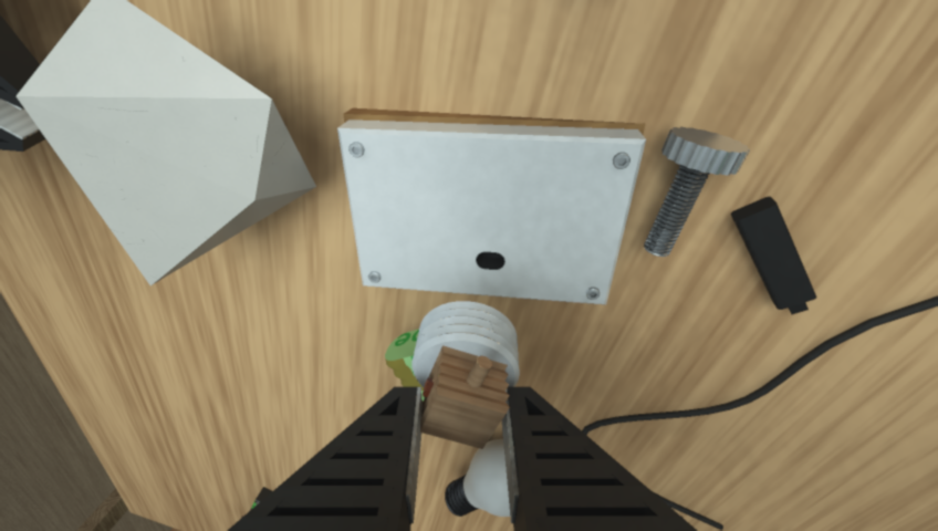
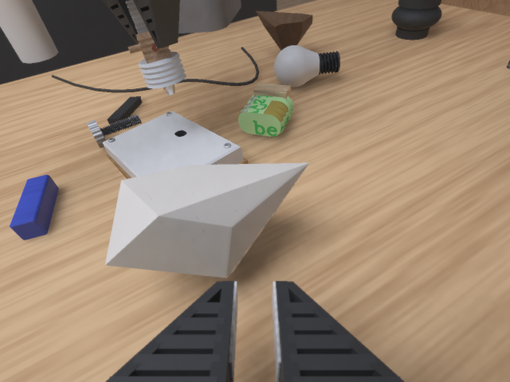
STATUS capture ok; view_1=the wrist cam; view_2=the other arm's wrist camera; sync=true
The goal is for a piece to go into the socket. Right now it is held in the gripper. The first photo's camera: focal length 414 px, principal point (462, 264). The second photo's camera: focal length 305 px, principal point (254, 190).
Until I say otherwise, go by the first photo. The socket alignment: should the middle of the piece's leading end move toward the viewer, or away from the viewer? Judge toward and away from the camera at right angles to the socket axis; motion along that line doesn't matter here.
toward

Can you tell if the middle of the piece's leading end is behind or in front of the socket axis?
behind

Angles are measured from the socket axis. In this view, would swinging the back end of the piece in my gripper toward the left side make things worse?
No

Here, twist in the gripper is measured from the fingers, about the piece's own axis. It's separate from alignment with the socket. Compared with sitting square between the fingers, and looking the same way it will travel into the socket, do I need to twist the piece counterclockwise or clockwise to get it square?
counterclockwise

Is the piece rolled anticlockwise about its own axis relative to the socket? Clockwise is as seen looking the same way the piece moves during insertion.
no

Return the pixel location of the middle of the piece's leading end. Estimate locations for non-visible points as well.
(469, 318)

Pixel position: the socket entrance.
(490, 260)

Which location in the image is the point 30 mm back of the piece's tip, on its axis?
(462, 410)

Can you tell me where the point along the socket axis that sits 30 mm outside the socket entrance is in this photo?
(482, 321)

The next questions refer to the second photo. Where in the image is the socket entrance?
(180, 133)

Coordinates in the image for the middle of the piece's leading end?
(171, 93)

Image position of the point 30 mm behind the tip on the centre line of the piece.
(151, 38)

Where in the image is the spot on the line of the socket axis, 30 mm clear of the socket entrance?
(165, 89)

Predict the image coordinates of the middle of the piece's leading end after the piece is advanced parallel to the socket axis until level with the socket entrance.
(185, 134)

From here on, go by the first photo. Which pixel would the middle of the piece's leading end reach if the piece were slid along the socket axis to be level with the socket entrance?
(479, 263)
